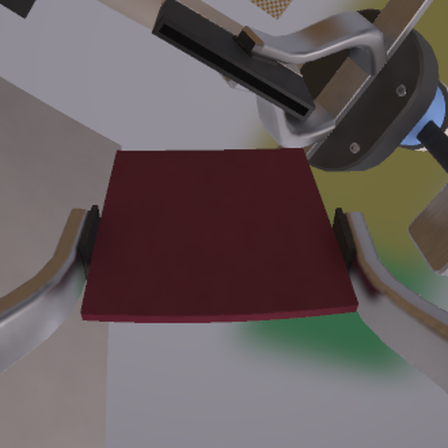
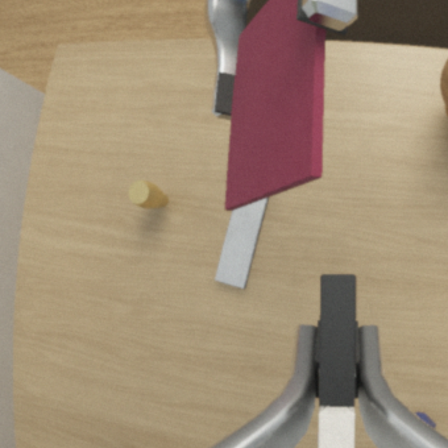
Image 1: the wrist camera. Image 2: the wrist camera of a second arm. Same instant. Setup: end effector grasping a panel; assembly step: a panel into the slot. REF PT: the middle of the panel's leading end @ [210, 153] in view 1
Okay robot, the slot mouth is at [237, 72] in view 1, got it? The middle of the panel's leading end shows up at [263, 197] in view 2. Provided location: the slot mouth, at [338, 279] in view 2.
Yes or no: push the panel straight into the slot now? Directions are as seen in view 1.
No. Twist the panel 32.0 deg clockwise, as seen from its tail end. Shift the panel 9.7 mm right and 16.1 mm toward the camera. Then slide it straight in.
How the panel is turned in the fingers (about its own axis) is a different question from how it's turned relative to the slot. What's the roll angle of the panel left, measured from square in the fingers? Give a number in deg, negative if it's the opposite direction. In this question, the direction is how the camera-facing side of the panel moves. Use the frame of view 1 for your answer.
0.0
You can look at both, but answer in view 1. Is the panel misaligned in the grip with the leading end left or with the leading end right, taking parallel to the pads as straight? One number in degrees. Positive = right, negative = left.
-3.1
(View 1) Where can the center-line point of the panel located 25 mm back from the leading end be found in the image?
[213, 208]
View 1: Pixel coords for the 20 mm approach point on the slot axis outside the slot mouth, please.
[241, 100]
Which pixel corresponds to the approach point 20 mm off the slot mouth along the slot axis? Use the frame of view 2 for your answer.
[339, 199]
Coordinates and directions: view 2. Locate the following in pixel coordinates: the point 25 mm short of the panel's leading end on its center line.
[268, 103]
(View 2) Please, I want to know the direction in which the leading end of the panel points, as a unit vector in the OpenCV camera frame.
[-0.02, 0.98, -0.20]
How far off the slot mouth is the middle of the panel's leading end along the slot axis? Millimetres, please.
20.0 mm
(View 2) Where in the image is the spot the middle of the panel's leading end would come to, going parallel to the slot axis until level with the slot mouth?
[260, 278]
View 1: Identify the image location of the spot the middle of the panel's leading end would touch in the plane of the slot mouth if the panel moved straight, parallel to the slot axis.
[209, 120]
